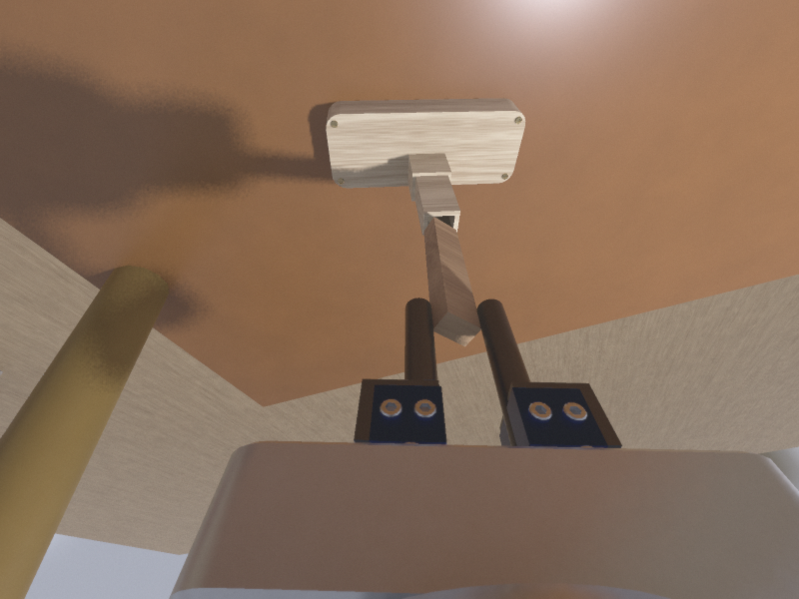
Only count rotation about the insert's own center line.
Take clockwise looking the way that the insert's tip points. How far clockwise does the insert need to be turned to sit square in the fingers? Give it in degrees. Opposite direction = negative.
-30
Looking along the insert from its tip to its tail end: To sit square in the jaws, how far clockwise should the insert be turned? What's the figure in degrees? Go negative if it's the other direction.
30
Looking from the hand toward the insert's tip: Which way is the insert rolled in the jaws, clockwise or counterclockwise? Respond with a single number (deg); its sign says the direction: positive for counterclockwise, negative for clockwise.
-30
